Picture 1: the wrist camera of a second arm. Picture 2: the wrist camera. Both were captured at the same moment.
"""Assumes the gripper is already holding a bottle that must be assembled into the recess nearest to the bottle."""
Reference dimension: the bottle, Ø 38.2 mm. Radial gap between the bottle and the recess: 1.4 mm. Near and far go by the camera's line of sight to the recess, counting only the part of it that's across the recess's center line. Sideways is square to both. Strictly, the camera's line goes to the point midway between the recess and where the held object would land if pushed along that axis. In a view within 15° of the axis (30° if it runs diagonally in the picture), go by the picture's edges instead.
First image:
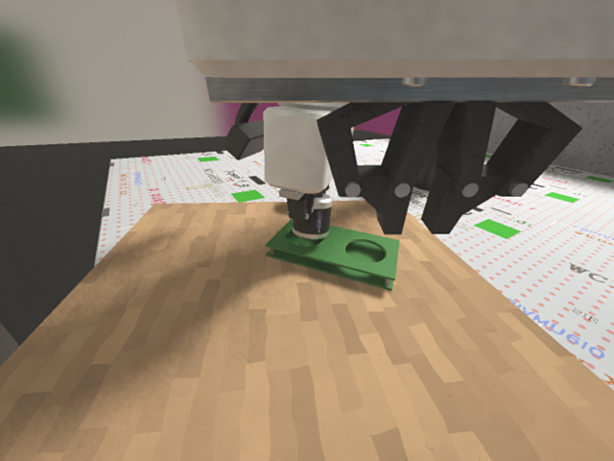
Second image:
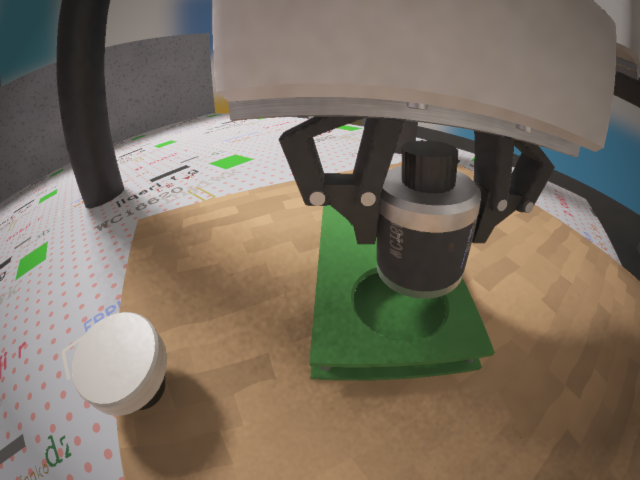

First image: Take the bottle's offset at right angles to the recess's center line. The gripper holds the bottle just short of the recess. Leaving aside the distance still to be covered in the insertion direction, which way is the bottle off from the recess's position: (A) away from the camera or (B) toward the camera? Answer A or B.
B
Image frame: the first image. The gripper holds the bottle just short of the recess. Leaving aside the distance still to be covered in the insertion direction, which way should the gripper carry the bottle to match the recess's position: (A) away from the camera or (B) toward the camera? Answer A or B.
A
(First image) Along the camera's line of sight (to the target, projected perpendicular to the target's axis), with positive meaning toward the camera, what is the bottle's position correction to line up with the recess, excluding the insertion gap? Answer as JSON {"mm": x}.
{"mm": -10.6}
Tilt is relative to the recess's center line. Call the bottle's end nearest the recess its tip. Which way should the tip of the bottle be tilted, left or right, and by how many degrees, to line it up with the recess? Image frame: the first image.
Right, 1.5 degrees
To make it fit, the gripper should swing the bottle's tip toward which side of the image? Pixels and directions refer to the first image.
Right
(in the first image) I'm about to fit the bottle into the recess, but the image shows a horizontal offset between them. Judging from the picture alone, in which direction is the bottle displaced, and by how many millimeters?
Right, 5.7 mm.
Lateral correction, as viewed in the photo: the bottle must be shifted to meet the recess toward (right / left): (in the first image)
Left
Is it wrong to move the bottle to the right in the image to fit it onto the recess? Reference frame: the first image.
Yes
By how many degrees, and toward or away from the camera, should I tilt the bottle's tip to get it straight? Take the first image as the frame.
8.3 degrees, away from the camera.
